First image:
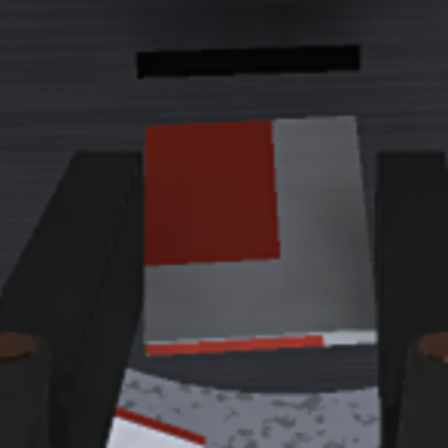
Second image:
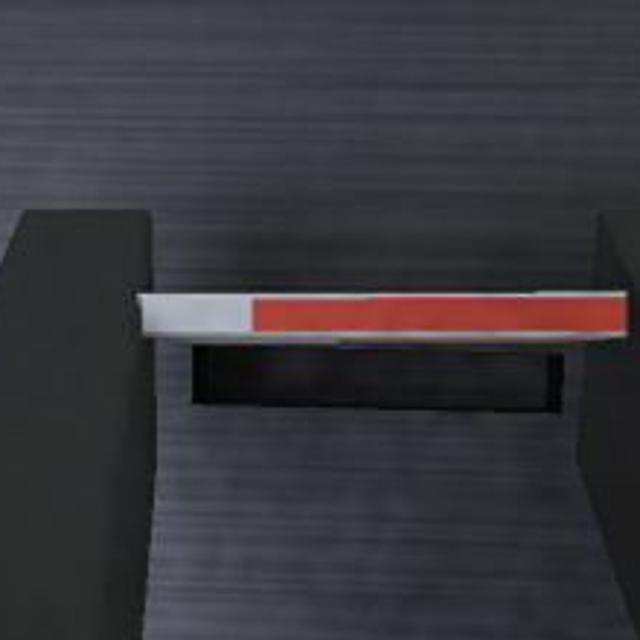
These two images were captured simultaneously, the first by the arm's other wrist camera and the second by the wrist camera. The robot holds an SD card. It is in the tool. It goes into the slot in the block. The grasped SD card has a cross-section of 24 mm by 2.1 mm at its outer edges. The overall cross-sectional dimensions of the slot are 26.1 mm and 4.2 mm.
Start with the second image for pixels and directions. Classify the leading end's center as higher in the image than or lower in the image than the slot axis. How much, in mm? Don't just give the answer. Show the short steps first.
Leading end at x=378, y=327, slot at x=376, y=379
Gap along the axis ≈ 7.2 mm
Pushed straight in, it lands at x=378, y=329
Its miss has a component of 49.6 px up in the image
Scale that way ≈ 14.2 px/mm
Offset = 49.6 / 14.2 = 3.5 mm
Answer: Higher, 3.5 mm
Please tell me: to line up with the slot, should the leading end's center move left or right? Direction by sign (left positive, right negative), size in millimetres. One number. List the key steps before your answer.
Leading end at x=378, y=327, slot at x=376, y=379
Gap along the axis ≈ 7.2 mm
Pushed straight in, it lands at x=378, y=329
Its miss has a component of 1.9 px right
Scale that way ≈ 14.23 px/mm
Offset = 1.9 / 14.23 = 0.1 mm
Answer: 0.1
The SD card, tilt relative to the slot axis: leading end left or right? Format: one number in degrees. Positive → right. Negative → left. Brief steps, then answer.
Leading end at x=378, y=327
30 mm back along its center line: x=380, y=315
If it were straight, that would be at x=380, y=315
The difference has a component of 0.0 px left
At about 19.97 px/mm, that's 0.0 / 19.97 = 0.0 mm
Its rear end leans asin(0.0 / 30) = 0° that way
Answer: 0
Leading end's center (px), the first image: x=250, y=126
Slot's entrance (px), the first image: x=248, y=61
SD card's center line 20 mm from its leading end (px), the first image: x=257, y=256
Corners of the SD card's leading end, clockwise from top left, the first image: x=145, y=125, x=355, y=114, x=355, y=127, x=146, y=138
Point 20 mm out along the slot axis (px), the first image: x=255, y=185
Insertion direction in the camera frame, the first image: [-0.07, -0.67, 0.74]
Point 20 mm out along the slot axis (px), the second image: x=376, y=382
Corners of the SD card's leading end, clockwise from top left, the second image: x=199, y=312, x=561, y=311, x=560, y=343, x=199, y=343
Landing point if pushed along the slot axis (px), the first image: x=248, y=83
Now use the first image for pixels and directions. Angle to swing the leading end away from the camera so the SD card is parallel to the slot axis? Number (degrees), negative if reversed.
0
